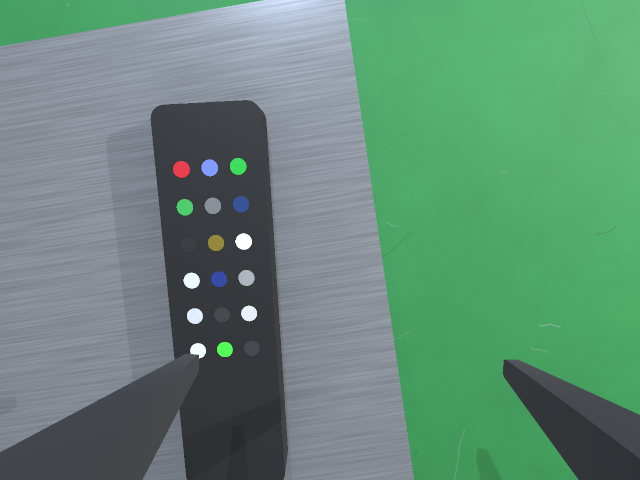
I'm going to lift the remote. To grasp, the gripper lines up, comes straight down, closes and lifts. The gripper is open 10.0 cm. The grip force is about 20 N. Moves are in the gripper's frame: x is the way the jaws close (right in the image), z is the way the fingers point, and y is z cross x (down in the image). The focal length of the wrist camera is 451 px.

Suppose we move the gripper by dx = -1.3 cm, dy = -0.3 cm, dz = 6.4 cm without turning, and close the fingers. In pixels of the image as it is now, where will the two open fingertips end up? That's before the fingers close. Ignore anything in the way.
(207, 299) and (420, 303)

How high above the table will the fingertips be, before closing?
0.5 cm

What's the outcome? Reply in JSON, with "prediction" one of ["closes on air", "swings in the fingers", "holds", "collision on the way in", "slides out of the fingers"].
{"prediction": "collision on the way in"}

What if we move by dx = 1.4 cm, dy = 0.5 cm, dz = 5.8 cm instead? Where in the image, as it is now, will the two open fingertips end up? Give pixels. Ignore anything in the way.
(263, 320) and (481, 324)

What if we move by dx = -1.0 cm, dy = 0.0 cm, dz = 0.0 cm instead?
(169, 361) and (473, 366)

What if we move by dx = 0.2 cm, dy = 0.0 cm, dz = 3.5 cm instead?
(227, 327) and (474, 331)
